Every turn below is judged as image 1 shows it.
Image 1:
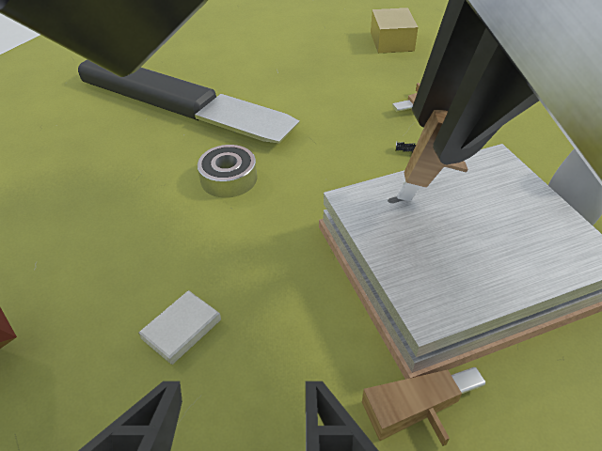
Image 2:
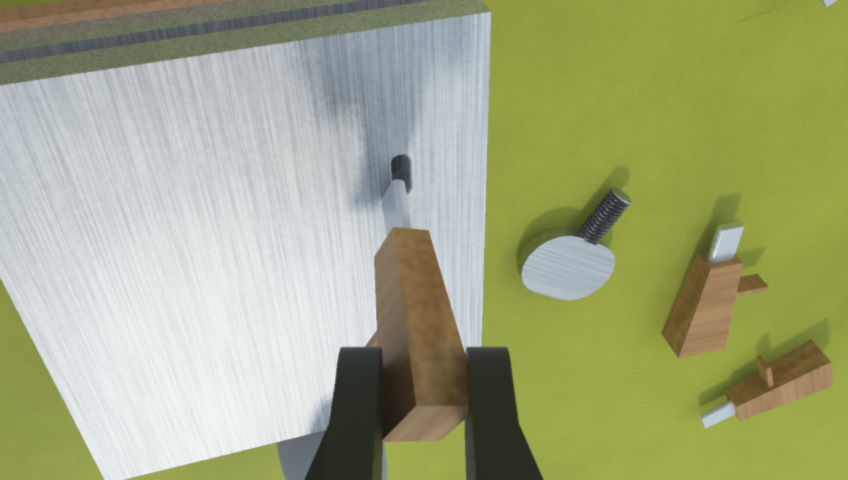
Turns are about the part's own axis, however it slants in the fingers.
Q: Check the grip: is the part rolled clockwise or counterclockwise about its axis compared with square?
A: clockwise
